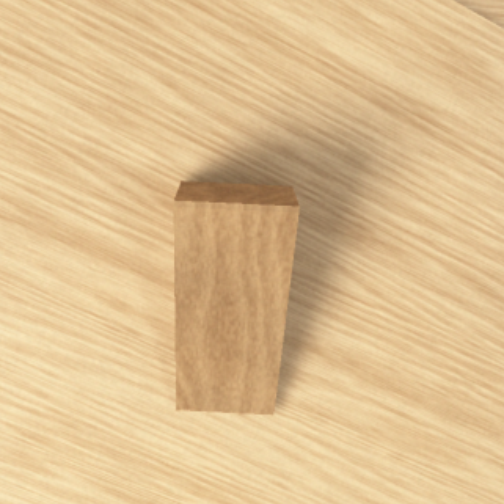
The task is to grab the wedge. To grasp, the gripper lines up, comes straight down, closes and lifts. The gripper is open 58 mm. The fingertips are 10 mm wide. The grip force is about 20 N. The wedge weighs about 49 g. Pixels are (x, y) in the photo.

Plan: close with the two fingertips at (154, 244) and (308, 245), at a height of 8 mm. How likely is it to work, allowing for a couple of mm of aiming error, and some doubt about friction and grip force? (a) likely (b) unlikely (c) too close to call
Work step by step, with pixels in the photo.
Way in: clear.
The fingers overlap it by 25 mm from their tips.
Width at the pads: 41 mm
Once gripped, the pads press on it head-on.
Weight: about 49 g
Center of mass: (232, 280), 13 mm horizontally from the middle of where it's gripped
The pads can hold that.
Answer: a
